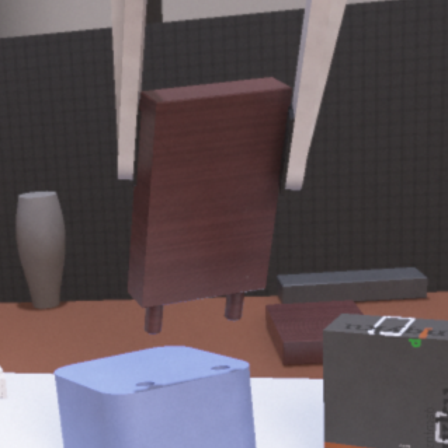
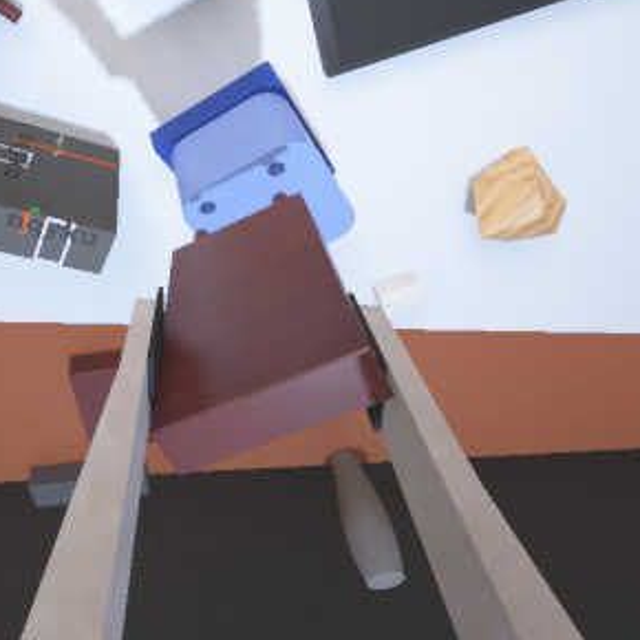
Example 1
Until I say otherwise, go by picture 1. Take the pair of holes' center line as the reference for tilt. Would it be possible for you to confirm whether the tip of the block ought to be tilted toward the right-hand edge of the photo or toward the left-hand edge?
It ought to be tilted toward the right-hand edge.
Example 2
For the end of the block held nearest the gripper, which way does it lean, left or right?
right
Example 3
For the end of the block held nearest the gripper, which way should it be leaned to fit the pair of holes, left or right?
left
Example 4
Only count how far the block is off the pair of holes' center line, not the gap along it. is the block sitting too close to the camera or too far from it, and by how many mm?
too close to the camera, 3.8 mm
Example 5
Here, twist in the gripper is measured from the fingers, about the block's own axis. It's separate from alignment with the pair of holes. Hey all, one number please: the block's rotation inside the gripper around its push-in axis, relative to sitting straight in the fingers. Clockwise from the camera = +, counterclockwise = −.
-28°
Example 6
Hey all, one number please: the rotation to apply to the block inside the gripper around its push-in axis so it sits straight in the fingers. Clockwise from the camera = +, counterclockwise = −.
28°
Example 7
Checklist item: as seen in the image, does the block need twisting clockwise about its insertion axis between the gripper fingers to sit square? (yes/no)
Yes
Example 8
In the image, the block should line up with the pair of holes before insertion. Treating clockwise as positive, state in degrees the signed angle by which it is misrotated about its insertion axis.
+5°
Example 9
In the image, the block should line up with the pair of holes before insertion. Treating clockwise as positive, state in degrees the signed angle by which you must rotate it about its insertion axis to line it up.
-5°
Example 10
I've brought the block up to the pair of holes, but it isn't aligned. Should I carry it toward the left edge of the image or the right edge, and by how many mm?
The left edge, 4.6 mm
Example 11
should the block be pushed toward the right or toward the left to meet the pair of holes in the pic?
toward the left
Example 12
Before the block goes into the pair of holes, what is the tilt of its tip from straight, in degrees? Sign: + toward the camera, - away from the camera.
-19°
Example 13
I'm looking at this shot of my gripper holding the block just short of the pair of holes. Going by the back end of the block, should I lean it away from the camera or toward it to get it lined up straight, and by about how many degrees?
Away from the camera, 19°
